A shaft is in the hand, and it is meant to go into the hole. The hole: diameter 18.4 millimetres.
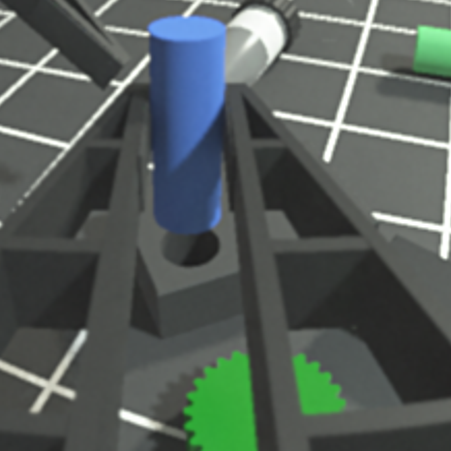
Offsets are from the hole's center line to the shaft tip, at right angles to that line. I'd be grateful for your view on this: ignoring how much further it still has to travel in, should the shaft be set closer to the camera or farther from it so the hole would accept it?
farther
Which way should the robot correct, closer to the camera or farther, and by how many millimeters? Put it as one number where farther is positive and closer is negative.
+25.1 mm
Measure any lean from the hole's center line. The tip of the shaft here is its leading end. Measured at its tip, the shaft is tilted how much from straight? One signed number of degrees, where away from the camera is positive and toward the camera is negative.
-9°
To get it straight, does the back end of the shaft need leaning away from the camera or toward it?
Toward the camera
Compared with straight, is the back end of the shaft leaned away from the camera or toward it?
Away from the camera
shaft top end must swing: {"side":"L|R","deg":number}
{"side":"L","deg":2}
